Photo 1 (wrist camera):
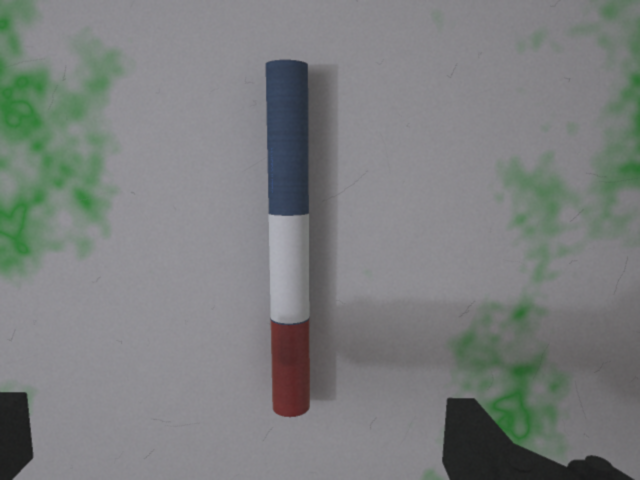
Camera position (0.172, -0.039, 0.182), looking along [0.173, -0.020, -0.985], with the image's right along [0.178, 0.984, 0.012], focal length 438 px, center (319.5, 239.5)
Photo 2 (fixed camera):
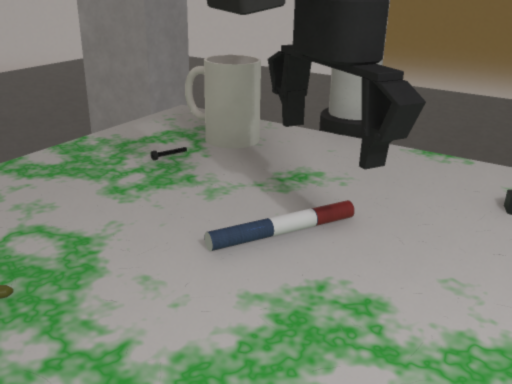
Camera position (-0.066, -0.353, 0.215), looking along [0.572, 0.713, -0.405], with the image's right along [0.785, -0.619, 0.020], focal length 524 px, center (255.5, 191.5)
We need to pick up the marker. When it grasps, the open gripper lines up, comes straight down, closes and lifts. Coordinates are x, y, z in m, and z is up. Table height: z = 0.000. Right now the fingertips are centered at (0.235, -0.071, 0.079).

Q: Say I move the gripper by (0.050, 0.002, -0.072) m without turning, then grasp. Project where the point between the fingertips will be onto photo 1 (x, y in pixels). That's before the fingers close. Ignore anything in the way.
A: (294, 432)

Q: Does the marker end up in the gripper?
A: No.

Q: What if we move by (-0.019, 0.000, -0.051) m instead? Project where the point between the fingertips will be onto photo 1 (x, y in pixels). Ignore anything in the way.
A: (251, 298)

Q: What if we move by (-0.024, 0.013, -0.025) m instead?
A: (279, 300)

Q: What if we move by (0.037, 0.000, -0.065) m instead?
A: (284, 415)

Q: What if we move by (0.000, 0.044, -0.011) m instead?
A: (400, 378)
